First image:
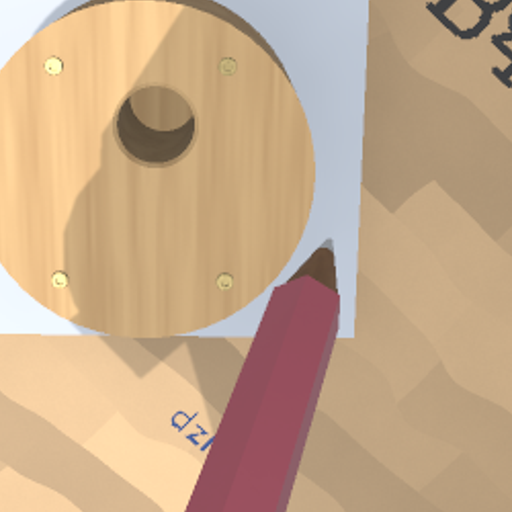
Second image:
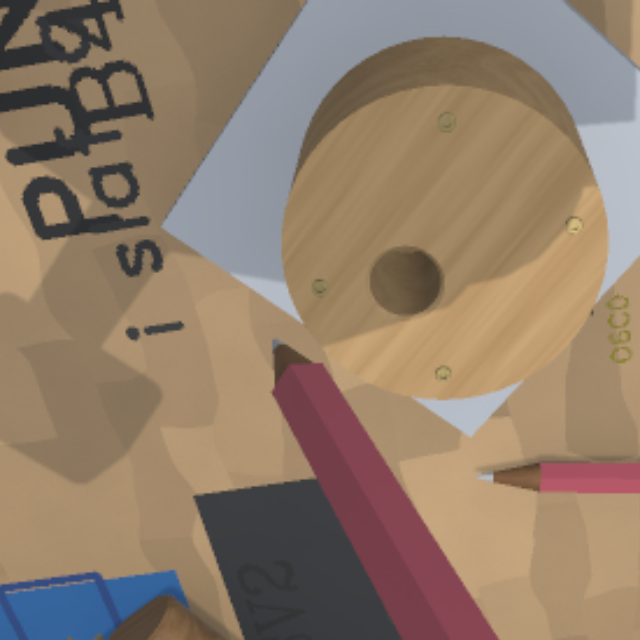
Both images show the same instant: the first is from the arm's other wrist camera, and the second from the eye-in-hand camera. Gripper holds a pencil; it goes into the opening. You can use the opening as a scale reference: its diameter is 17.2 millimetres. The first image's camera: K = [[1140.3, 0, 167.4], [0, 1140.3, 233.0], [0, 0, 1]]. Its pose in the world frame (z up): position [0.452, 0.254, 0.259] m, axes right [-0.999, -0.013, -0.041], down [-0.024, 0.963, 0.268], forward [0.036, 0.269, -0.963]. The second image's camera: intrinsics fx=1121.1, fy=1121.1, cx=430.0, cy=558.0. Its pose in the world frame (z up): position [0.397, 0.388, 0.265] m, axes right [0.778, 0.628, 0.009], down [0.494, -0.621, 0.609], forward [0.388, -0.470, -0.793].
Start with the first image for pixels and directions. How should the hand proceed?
Swing the pencil's back end 14.0° to the right and 13.1° toward the top of the picture, pivoting on its leading end. Move the pencil 31.0 mm to the left and 4.5 mm toward the top of the picture. Then push it straight in.
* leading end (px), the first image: [329, 241]
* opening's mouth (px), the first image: [155, 125]
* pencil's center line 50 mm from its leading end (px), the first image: [261, 440]
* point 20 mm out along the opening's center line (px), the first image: [150, 143]
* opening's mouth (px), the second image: [405, 284]
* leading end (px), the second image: [275, 341]
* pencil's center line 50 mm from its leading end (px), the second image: [358, 484]
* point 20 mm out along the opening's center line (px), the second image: [404, 321]
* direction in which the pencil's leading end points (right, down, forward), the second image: [-0.34, -0.55, 0.76]
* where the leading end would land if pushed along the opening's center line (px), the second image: [308, 190]
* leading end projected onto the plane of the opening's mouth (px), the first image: [296, 147]
